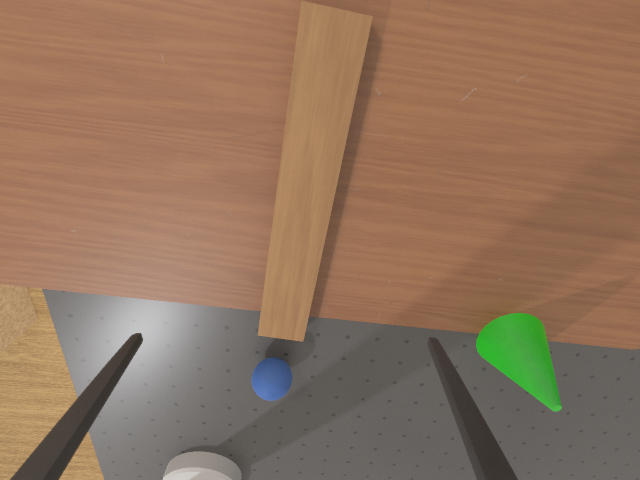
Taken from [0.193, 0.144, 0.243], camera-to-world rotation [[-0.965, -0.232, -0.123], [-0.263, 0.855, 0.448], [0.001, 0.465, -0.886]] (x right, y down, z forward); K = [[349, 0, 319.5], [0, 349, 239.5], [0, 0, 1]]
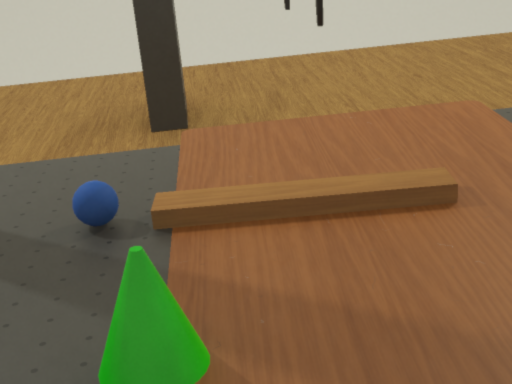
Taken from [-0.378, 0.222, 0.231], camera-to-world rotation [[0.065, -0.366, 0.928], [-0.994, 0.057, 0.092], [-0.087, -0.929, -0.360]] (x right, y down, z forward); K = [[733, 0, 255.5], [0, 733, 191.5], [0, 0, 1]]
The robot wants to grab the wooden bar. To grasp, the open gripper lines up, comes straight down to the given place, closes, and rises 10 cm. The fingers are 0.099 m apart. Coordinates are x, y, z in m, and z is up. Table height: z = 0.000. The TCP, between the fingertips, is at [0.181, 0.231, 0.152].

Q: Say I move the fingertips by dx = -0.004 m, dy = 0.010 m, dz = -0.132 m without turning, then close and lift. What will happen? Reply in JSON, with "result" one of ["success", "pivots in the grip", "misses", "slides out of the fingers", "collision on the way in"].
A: {"result": "misses"}
